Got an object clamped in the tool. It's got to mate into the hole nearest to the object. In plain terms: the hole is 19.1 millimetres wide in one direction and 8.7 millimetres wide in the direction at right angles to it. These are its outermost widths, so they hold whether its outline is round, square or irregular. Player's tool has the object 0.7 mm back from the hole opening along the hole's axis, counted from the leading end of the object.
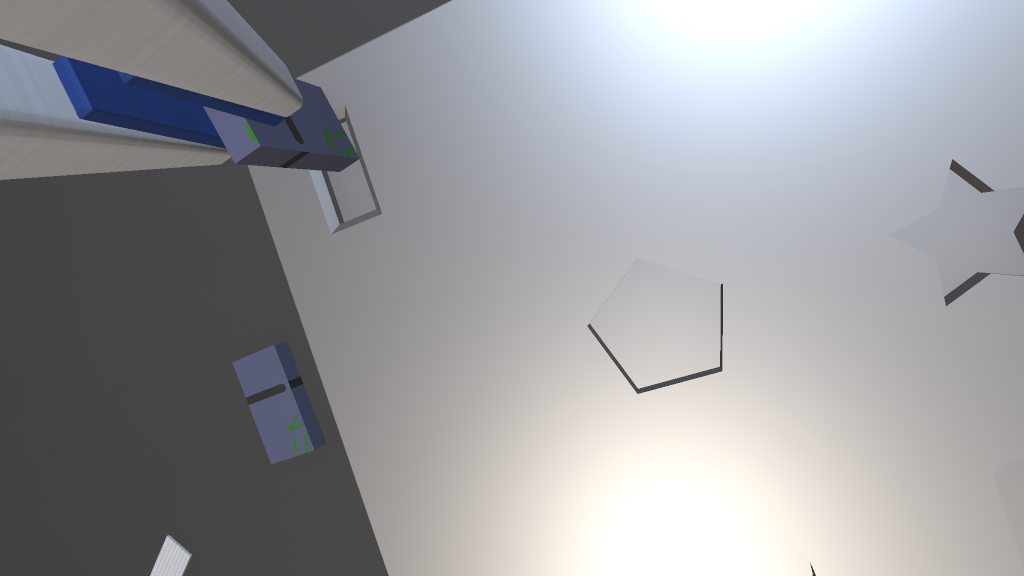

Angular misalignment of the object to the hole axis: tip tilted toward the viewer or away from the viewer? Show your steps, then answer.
If it were straight, the object would be seen about 33° from end-on
It's seen about 30° from end-on
Its tail end leans 33 - 30 = 3° toward the viewer, so its tip points away from the viewer
Answer: away
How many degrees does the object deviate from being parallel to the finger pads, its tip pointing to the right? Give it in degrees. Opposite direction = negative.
0
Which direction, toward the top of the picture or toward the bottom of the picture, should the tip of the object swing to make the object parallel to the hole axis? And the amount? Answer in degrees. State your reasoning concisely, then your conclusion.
Tip at (330,130)
10 mm back along its center line: (300,123)
If it were straight, that would be at (299,119)
The difference has a component of 3.5 px toward the bottom of the picture
At about 5.76 px/mm, that's 3.5 / 5.76 = 0.6 mm
Its tail end leans asin(0.6 / 10) = 3° that way, so its tip points toward the top of the picture
Answer: 3 degrees down
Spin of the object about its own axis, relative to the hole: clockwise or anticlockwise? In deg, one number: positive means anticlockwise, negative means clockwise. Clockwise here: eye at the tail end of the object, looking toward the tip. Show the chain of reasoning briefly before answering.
Across its tip, its midline runs from (310,94) to (349,165)
Matched to the hole, that would run from (315,91) to (344,168)
So it's rolled about 9° anticlockwise
Answer: 9
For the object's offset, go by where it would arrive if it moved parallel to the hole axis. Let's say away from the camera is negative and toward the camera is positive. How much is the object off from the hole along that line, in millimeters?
-2.9 mm
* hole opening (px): (337,170)
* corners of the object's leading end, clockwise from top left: (301,101), (320,87), (360,158), (339,172)
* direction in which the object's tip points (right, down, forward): [0.22, -0.16, 0.96]
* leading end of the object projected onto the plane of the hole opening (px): (332,130)
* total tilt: 4 degrees
